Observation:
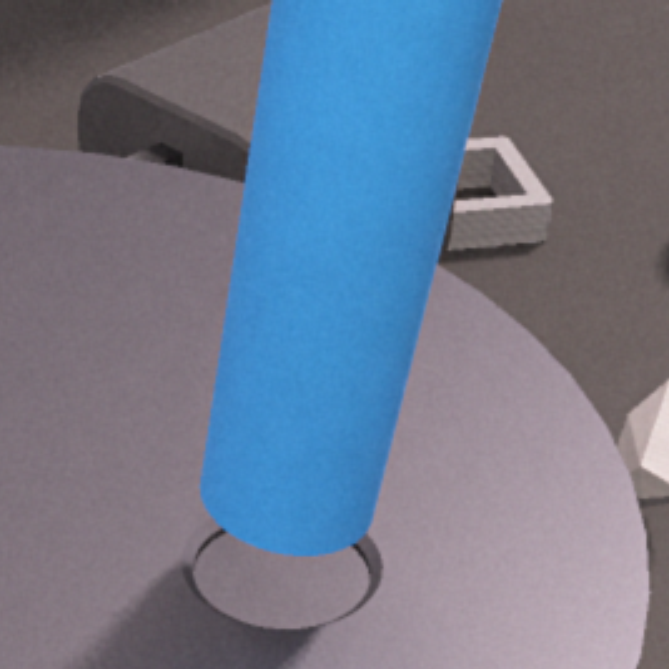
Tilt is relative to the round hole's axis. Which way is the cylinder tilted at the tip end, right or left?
Left
